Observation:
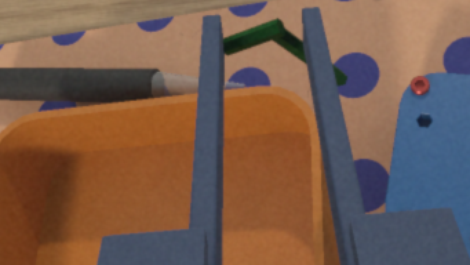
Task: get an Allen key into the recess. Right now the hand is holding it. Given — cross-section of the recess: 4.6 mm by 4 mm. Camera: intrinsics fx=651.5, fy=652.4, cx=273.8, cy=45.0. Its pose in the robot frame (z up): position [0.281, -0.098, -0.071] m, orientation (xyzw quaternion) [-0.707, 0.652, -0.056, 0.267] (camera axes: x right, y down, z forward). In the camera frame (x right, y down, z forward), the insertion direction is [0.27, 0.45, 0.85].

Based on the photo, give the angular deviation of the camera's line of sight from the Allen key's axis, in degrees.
30
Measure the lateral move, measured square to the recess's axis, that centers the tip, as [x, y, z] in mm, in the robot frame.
[1.8, -18.8, 0.0]
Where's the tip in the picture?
(341, 79)
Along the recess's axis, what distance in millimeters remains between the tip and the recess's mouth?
32.4 mm
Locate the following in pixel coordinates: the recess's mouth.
(424, 120)
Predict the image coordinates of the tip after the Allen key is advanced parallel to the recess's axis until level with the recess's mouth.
(360, 123)
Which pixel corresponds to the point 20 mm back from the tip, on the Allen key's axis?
(306, 54)
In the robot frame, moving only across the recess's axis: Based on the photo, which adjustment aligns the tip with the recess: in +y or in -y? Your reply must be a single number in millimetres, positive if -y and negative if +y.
18.8
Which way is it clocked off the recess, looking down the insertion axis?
Counterclockwise
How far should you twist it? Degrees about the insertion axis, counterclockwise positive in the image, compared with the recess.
-18
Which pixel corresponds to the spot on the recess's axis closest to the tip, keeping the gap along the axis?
(415, 74)
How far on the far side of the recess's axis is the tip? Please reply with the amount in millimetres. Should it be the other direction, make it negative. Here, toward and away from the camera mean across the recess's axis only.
5.0
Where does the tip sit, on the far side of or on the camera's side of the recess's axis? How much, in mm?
5.0 mm to the far side
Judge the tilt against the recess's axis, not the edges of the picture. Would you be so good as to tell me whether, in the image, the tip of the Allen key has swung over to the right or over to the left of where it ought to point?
It has swung 15° over to the right.
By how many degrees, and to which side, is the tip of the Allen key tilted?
15° to the right
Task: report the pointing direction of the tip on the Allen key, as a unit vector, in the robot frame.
[0.11, -0.23, -0.97]
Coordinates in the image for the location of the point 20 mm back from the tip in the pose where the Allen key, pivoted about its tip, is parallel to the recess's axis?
(325, 44)
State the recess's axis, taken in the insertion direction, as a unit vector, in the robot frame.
[0.00, 0.00, -1.00]
